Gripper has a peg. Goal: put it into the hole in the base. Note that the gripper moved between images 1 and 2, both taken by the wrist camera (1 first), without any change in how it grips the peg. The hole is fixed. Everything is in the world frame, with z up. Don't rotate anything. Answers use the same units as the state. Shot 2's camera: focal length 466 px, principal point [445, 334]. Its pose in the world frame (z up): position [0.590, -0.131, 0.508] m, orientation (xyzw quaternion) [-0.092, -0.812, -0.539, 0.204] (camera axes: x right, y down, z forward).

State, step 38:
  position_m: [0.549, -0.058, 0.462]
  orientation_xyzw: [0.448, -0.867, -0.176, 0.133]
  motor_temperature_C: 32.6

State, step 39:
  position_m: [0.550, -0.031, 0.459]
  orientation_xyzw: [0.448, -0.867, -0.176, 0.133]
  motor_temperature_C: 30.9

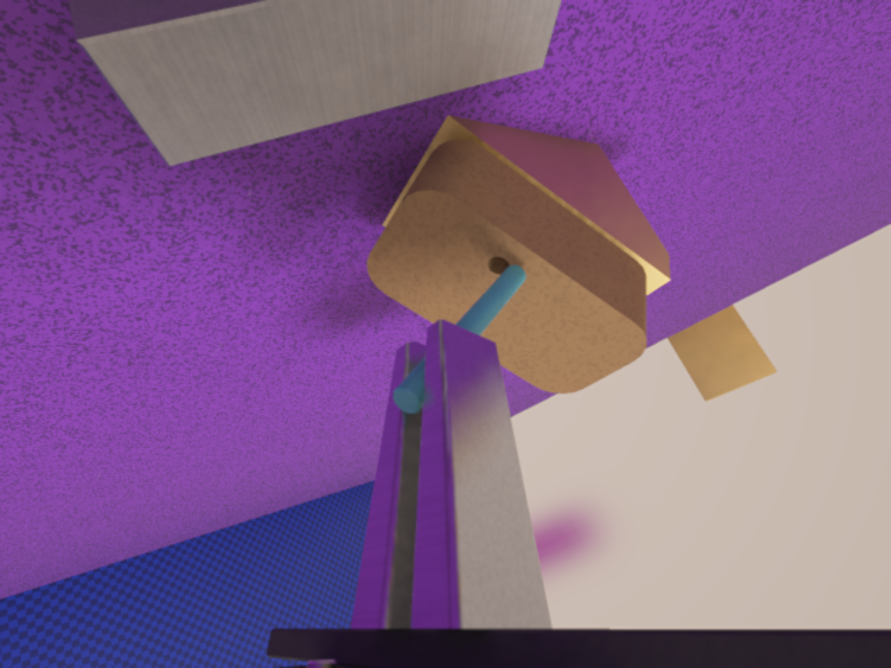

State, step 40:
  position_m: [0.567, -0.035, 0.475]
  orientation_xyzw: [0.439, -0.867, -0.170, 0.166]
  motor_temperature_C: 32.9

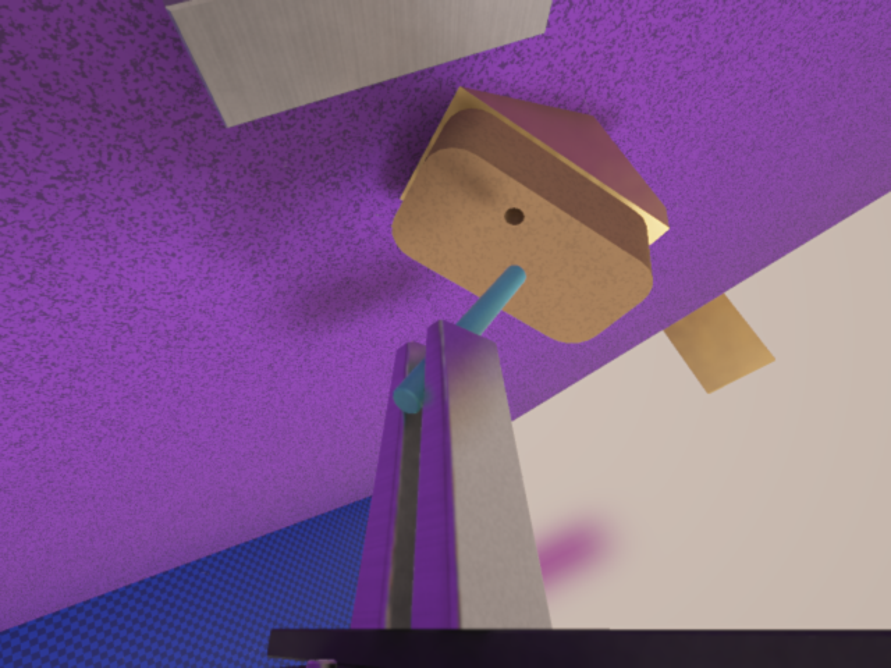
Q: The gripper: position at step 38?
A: [0.549, -0.058, 0.462]

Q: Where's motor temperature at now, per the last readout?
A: 32.9 C

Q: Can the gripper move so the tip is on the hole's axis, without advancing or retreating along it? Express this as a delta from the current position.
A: [0.003, -0.001, -0.003]
